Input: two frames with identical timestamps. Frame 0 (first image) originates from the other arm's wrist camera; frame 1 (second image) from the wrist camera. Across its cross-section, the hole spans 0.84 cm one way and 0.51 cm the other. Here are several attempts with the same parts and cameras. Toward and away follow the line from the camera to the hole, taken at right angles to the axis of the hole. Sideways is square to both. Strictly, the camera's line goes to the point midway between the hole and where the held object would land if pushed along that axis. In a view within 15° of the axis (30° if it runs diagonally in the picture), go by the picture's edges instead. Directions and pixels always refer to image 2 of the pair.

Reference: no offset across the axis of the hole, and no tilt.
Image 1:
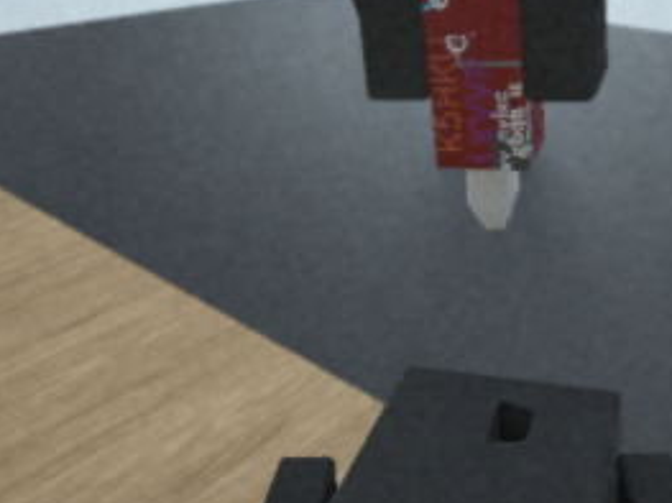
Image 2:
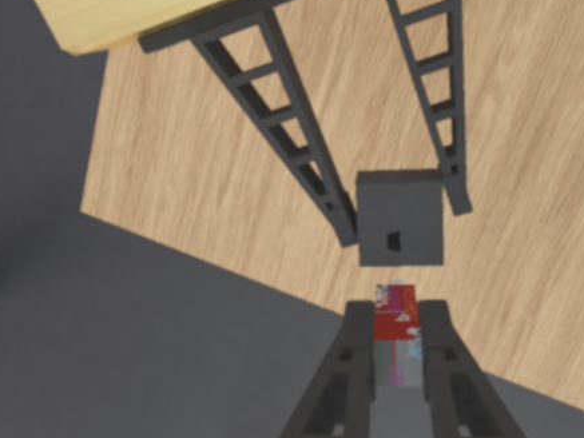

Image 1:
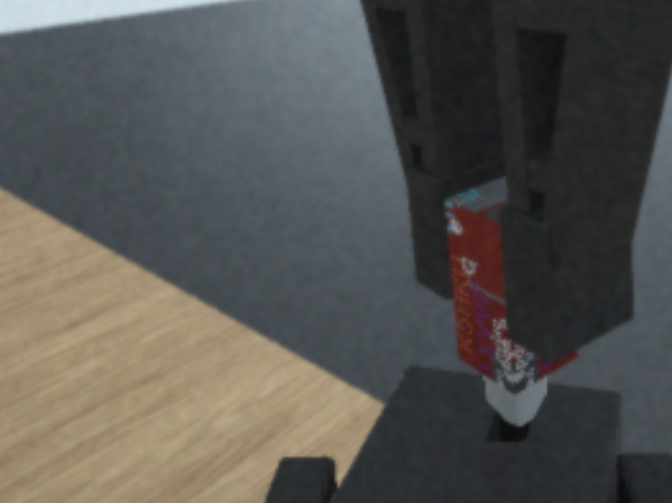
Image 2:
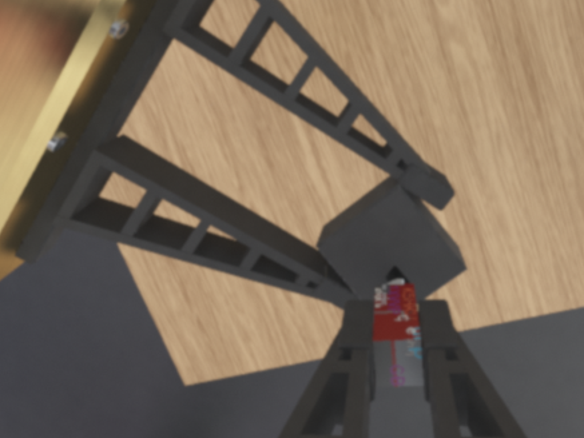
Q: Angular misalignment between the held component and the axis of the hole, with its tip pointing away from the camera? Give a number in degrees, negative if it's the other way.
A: 0

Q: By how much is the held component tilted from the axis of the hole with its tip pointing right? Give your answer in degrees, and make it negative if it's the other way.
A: 0

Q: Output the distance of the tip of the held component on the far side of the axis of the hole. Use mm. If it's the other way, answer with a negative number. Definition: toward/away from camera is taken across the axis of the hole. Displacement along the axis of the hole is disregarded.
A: +1

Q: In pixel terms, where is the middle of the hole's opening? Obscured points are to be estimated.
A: [397, 280]

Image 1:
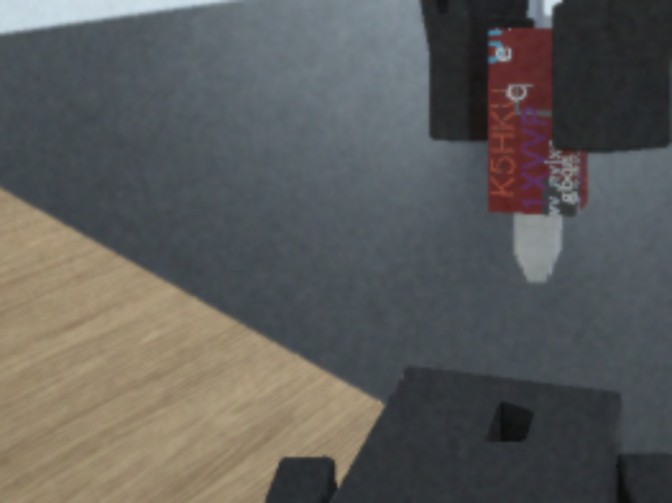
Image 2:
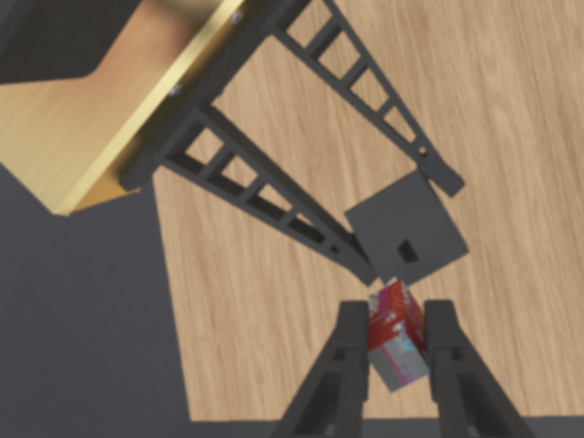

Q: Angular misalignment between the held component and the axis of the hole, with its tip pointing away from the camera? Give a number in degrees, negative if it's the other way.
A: -10

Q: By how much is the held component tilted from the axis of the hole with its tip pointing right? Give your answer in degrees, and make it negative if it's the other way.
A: -12

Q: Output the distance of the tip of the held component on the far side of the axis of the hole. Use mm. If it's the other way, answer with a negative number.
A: +5

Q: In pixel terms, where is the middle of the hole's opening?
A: [407, 252]

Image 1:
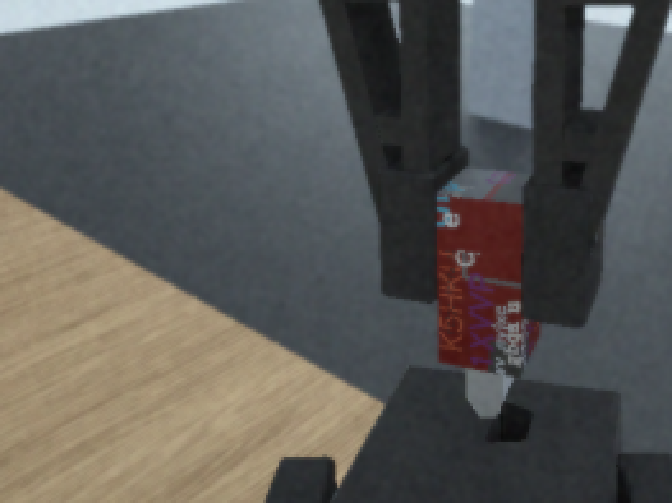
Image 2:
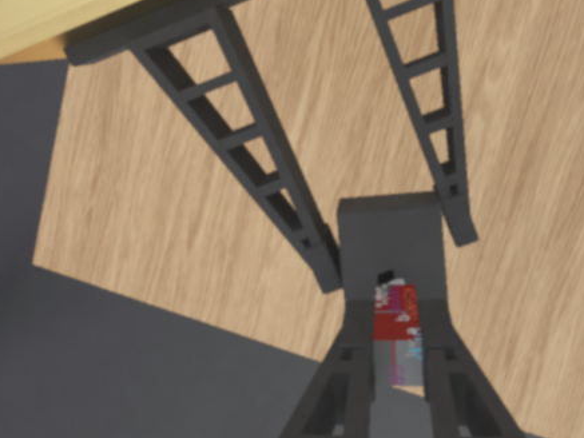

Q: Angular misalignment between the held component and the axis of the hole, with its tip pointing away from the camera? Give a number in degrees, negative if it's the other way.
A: -4

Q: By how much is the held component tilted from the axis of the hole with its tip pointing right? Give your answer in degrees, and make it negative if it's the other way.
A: +3

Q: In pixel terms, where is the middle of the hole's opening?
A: [386, 283]

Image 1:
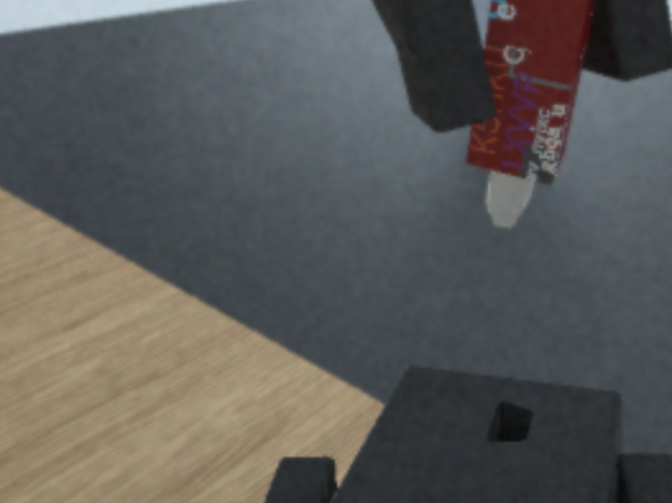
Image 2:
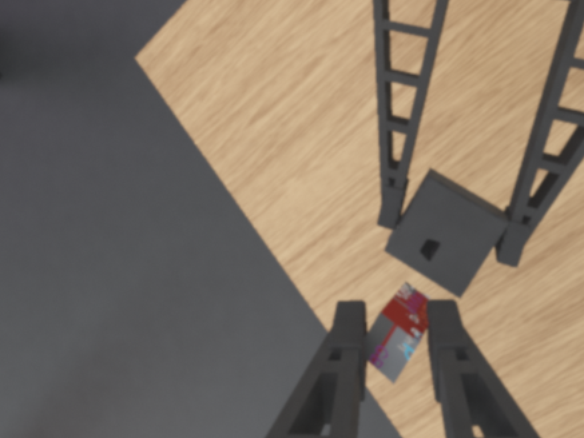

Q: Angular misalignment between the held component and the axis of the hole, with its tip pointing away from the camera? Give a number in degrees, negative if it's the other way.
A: +7

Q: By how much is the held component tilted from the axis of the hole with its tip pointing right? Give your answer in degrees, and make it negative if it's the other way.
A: +11

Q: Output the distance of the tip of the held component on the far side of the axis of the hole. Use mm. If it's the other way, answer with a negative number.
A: +5

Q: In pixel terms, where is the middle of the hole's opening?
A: [429, 248]
